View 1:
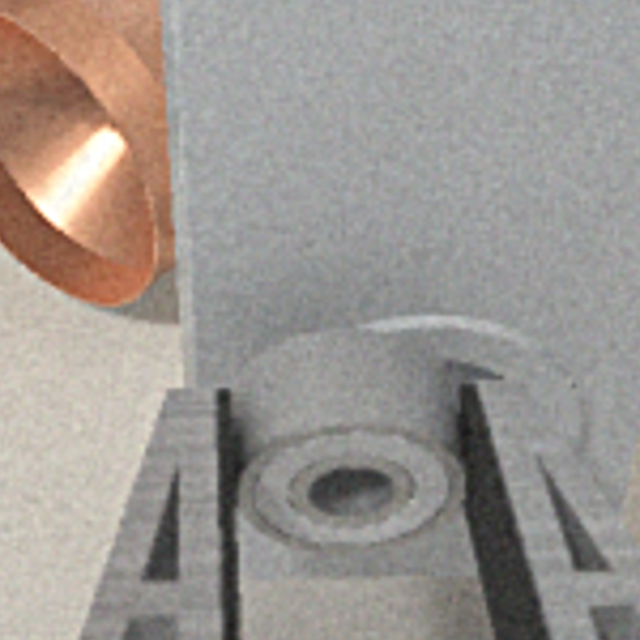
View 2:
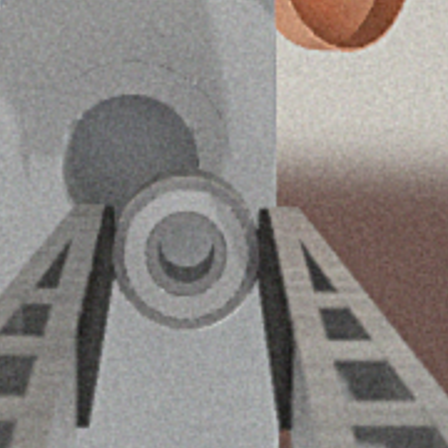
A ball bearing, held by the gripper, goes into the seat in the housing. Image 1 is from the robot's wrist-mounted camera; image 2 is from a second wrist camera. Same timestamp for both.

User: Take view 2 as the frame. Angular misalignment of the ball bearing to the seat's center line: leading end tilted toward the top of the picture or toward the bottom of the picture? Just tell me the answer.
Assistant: Down

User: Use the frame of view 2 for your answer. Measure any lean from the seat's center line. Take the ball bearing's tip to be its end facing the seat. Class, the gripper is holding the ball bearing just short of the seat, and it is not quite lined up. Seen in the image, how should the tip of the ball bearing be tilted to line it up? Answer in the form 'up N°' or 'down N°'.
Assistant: up 3.9°

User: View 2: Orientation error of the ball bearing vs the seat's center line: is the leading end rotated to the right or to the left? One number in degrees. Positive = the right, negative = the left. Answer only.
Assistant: 0.6

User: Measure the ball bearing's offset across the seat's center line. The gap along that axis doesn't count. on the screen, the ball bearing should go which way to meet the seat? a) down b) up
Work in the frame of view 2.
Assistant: b

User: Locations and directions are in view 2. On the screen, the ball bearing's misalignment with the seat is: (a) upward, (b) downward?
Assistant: (b) downward
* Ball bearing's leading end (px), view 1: (341, 398)
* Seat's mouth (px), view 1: (422, 434)
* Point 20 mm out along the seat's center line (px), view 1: (453, 629)
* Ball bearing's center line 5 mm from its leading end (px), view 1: (346, 446)
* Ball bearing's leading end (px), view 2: (186, 239)
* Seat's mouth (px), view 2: (130, 163)
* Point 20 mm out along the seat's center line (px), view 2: (121, 192)
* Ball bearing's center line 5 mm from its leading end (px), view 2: (186, 246)
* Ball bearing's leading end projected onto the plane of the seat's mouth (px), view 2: (186, 232)
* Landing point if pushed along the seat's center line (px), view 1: (338, 366)
